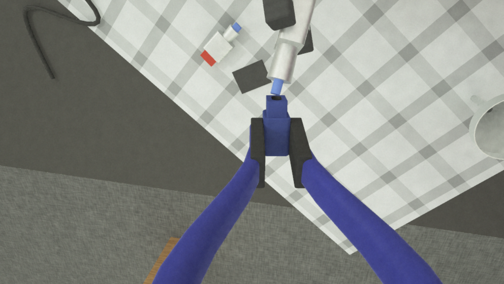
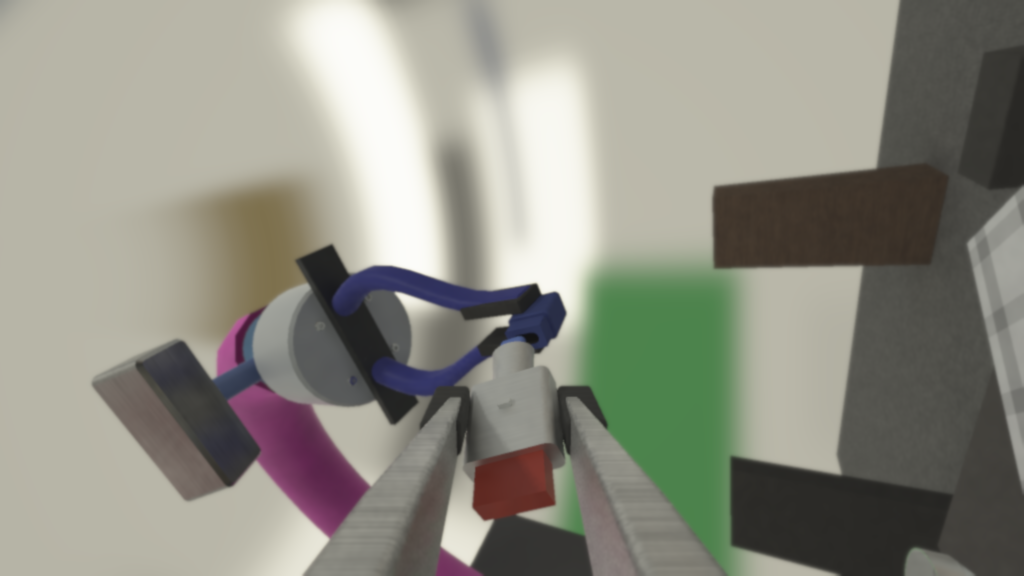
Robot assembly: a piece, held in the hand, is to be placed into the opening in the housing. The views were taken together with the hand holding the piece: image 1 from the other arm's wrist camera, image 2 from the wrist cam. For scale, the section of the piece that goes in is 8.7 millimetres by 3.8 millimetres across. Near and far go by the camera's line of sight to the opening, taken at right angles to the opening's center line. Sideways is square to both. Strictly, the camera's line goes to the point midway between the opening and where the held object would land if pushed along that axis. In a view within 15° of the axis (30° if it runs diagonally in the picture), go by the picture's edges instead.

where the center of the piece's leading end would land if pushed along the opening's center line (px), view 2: (515, 338)

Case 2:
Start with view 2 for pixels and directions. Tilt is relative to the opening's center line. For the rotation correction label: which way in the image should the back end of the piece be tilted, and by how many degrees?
Left, 20°
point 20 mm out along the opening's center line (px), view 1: (277, 49)

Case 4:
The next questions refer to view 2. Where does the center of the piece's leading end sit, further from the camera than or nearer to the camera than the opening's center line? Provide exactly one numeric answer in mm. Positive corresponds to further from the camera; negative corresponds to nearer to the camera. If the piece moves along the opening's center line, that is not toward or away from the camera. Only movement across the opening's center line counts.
+2.2

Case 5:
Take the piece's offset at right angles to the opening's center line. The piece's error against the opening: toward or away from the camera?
Away
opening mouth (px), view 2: (526, 339)

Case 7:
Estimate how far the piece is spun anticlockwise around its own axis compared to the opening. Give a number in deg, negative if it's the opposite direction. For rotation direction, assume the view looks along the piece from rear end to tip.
-2
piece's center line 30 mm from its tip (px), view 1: (294, 22)
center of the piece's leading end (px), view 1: (275, 94)
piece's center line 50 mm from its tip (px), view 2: (513, 487)
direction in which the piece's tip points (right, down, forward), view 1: [-0.26, 0.96, 0.10]
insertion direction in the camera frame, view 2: [0.32, -0.40, 0.86]
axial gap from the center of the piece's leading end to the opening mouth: 2.4 mm
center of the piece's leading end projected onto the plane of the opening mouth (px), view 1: (274, 99)
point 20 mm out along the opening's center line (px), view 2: (506, 374)
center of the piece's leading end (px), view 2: (513, 342)
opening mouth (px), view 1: (276, 98)
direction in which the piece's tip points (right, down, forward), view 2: [0.00, -0.55, 0.83]
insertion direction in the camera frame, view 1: [0.00, 0.94, 0.34]

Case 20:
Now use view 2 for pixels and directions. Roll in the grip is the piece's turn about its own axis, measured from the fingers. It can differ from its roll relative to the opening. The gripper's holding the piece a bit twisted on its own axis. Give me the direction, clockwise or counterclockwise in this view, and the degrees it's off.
Counterclockwise, 23°

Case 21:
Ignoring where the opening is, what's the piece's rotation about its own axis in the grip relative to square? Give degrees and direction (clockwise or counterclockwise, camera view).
23° counterclockwise
